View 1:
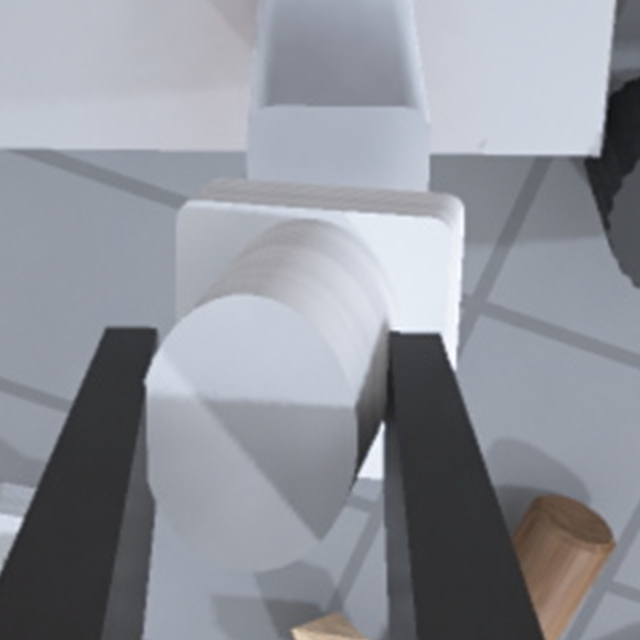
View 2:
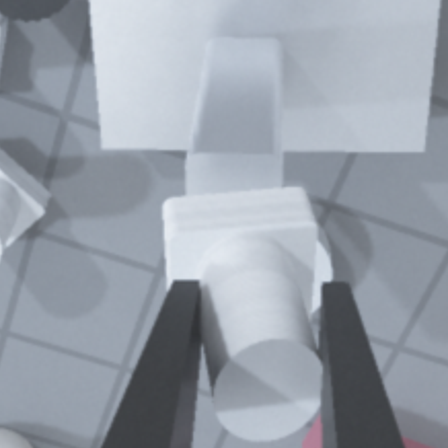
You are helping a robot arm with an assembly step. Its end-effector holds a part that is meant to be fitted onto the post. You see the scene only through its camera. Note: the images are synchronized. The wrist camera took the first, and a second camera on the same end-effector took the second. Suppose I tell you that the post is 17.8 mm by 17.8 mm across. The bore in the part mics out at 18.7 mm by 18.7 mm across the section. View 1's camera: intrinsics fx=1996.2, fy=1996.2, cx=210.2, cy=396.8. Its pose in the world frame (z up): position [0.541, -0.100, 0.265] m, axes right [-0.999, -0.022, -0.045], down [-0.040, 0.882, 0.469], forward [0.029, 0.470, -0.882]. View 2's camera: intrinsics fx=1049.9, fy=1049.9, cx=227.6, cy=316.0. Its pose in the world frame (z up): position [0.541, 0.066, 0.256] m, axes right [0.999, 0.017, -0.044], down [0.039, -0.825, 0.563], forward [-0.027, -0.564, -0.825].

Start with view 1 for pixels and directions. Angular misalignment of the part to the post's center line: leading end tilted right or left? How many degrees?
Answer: Right, 10°
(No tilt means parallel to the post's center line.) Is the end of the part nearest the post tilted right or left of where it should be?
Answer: right
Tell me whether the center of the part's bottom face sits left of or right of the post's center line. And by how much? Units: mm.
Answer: Left, 1.1 mm
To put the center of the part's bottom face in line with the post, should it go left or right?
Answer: Right
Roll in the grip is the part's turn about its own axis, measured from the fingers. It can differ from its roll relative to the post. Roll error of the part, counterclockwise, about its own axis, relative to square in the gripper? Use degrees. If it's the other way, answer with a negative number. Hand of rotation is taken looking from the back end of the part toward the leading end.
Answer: -1
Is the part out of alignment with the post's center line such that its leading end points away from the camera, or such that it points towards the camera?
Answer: Away
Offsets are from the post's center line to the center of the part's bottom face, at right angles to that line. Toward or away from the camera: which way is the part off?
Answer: Away from the camera
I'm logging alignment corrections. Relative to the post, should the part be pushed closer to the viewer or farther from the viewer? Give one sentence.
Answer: It should be pushed closer to the viewer.
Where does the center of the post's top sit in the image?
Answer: (337, 192)
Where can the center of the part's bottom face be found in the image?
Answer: (328, 312)
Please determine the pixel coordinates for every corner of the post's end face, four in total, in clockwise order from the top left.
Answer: (247, 105), (432, 107), (423, 276), (246, 273)
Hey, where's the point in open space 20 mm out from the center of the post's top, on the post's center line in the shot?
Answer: (339, 276)
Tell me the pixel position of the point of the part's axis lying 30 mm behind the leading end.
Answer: (256, 421)
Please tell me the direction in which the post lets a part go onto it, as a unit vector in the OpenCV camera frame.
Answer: [0.05, -0.47, 0.88]
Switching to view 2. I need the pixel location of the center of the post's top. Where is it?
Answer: (234, 197)
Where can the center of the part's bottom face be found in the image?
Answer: (234, 247)
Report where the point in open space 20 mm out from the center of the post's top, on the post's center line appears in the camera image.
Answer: (229, 252)
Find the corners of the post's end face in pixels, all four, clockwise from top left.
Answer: (184, 152), (282, 154), (280, 239), (187, 237)
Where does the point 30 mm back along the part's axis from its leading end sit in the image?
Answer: (265, 375)
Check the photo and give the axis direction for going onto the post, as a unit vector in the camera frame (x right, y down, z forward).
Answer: [0.04, -0.56, 0.83]
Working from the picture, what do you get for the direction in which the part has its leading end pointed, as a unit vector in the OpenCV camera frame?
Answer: [-0.15, -0.68, 0.72]
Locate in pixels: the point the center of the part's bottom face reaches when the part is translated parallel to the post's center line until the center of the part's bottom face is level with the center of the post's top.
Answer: (239, 185)
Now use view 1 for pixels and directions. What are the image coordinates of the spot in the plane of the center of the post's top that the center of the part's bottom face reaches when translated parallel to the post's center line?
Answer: (326, 215)
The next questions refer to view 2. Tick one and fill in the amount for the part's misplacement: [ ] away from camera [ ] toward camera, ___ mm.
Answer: Toward camera, 2.5 mm
